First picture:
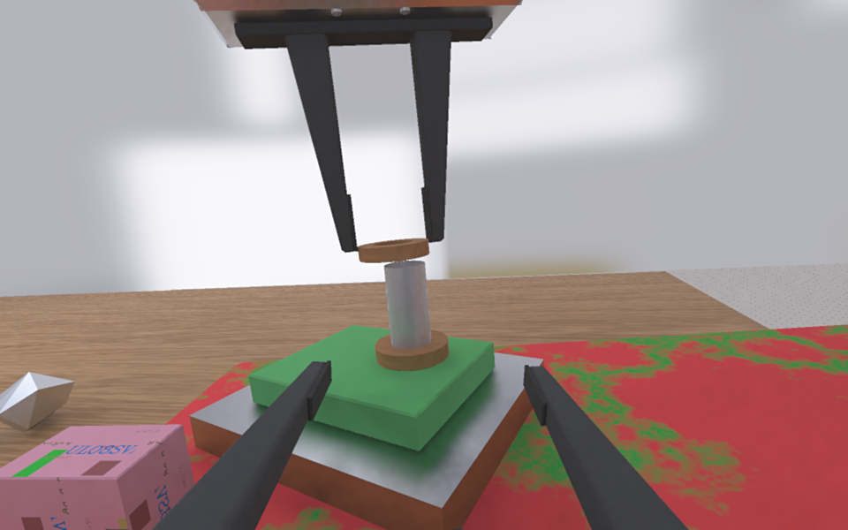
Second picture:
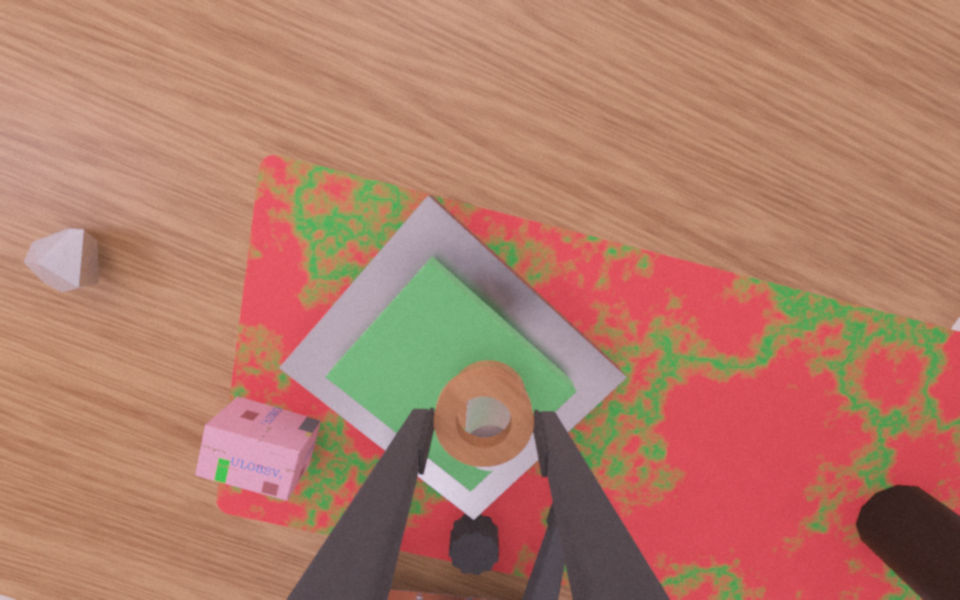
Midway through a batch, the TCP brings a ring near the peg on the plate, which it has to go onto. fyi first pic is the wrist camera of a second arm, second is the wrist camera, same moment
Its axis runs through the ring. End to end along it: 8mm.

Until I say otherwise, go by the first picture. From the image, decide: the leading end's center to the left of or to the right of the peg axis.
Left

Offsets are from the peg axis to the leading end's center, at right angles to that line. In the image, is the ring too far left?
Yes

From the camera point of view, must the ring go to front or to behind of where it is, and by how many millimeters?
To front, 17.7 mm
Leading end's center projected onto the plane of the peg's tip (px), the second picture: [483, 411]
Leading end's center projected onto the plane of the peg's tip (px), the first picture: [394, 259]
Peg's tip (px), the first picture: [404, 264]
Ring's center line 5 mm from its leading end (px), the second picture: [483, 418]
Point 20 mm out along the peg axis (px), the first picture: [400, 227]
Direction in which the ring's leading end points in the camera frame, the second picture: [0.02, -0.22, 0.97]
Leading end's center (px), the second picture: [483, 413]
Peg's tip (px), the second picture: [489, 448]
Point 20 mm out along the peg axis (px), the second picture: [490, 476]
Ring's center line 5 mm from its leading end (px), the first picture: [393, 248]
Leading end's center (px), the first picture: [394, 257]
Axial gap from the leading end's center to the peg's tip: 1.7 mm

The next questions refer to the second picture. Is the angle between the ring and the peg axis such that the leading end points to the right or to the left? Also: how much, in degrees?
1° right
